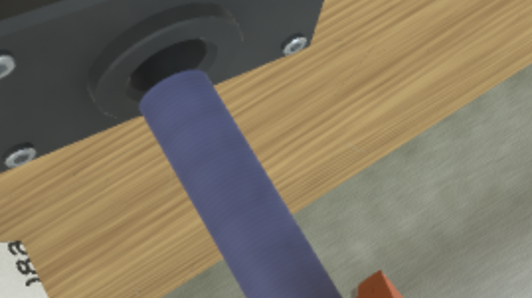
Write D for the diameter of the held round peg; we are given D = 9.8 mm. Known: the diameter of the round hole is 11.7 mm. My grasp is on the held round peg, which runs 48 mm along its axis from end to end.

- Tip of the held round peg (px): (173, 93)
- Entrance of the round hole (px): (172, 71)
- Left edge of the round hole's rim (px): (134, 91)
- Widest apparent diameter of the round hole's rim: 86 px
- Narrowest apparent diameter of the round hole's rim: 38 px
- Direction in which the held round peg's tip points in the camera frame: [-0.54, -0.78, 0.32]
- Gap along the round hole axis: 4.7 mm
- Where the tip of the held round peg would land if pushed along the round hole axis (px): (157, 65)
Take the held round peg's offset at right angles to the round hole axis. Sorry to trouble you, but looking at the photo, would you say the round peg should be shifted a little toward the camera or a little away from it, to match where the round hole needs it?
away
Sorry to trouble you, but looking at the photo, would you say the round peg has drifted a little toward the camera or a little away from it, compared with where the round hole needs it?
toward
